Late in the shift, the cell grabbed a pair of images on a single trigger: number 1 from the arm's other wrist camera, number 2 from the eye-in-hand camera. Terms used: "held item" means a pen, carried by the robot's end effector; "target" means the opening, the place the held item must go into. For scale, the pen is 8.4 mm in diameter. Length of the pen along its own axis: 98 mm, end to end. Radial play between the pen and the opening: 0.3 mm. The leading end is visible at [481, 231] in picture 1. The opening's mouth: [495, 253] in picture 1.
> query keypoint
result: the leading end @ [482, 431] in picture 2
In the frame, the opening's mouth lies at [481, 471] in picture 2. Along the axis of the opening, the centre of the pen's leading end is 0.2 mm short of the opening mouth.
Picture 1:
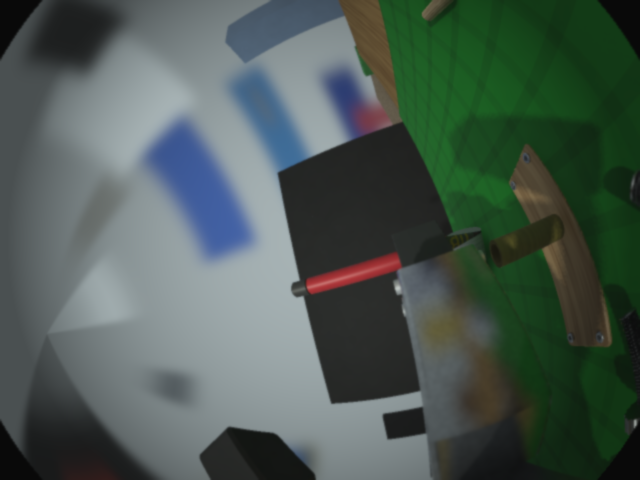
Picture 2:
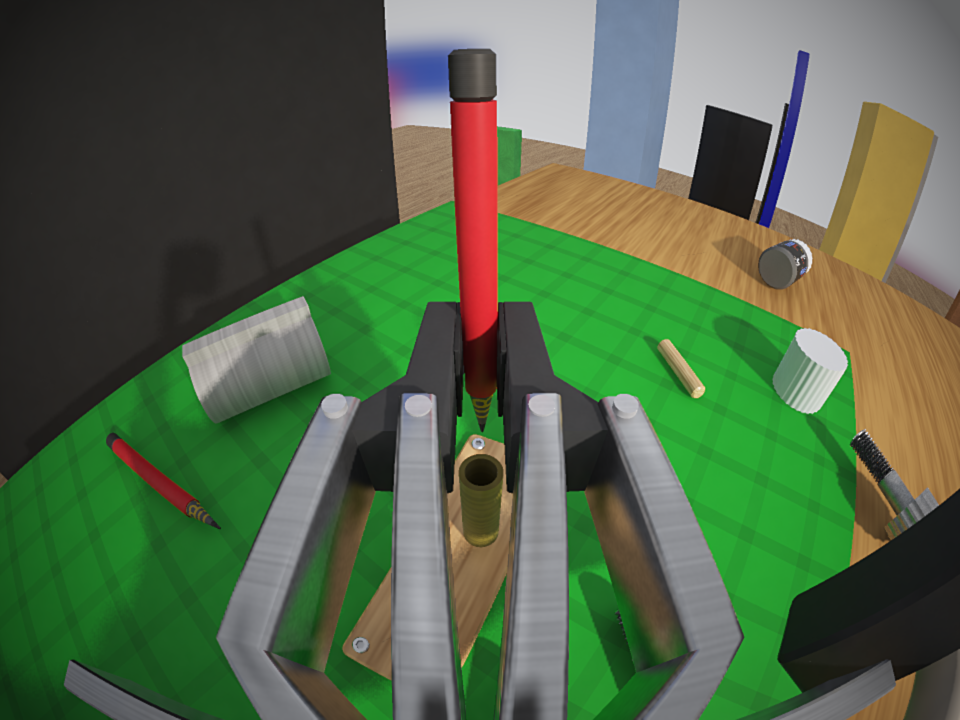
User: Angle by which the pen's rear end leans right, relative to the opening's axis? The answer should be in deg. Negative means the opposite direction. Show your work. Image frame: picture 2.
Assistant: Leading end at [482, 431]
50 mm back along its center line: [478, 281]
If it were straight, that would be at [483, 283]
The difference has a component of 4.9 px left
At about 4.63 px/mm, that's 4.9 / 4.63 = 1.1 mm
Its rear end leans asin(1.1 / 50) = 1° that way, so its leading end points right
Final answer: -1

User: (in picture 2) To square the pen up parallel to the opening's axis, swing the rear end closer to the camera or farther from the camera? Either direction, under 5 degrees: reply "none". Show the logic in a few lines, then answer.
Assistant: If it were straight, the pen would be seen about 39° from end-on
It's seen about 40° from end-on
Its rear end leans 40 - 39 = 1° farther from the camera, so its leading end points closer to the camera
Final answer: none

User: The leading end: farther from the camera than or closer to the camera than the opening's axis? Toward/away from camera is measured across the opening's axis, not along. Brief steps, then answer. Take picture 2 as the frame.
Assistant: Picture 2: leading end at [482, 431], opening at [481, 471]
Picture 1: leading end at [481, 231], opening at [495, 253]
Let g be the gap along the axis, d the offset away from picture 2's camera, and s the offset to the right in picture 2
s ≈ 0.3 mm
In picture 2 it looks 12.0 mm out along the axis: 0.55 g + 0.84 d = 12.0
In picture 1 it looks 3.2 mm out along the axis: 0.92 g + 0.22 d - 0.33 s = 3.2
Solving: g = 0.2 mm, d = 14.2 mm
Final answer: Farther

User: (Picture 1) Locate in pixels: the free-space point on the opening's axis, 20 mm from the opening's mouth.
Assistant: [455, 269]

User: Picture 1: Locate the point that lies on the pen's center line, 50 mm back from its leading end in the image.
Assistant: [382, 265]

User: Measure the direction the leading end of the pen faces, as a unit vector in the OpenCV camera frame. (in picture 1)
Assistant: [0.89, -0.31, -0.33]

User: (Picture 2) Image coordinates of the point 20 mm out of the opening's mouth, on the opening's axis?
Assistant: [481, 425]

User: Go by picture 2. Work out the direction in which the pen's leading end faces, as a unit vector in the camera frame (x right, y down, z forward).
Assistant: [0.02, 0.76, 0.65]

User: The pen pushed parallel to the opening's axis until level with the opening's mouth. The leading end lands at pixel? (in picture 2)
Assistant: [482, 431]

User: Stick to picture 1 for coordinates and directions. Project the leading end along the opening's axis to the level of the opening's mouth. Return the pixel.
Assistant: [481, 231]

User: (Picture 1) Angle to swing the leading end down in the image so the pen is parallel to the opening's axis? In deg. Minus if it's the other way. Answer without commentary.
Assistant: 0
